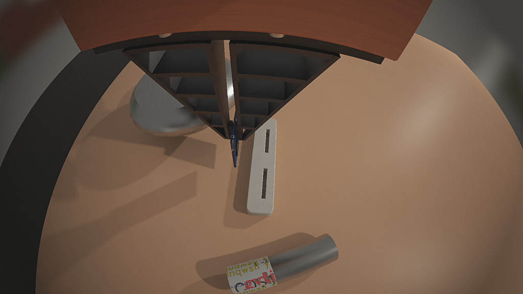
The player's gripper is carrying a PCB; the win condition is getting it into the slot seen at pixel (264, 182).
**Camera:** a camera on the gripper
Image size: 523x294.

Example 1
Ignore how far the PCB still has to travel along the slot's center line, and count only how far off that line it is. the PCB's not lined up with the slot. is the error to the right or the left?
to the left
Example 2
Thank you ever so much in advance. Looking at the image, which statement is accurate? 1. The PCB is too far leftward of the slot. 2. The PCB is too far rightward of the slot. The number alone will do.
1
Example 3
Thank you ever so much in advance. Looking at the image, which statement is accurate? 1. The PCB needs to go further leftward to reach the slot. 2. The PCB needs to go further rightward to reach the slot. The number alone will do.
2
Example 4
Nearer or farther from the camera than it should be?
farther
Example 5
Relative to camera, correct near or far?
Near
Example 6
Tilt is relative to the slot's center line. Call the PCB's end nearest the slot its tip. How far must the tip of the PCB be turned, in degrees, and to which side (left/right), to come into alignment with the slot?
2 degrees, right
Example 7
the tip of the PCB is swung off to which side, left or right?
left
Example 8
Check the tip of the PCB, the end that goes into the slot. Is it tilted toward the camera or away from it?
Away from it
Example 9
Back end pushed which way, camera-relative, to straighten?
Away from the camera.
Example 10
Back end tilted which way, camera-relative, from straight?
Toward the camera.
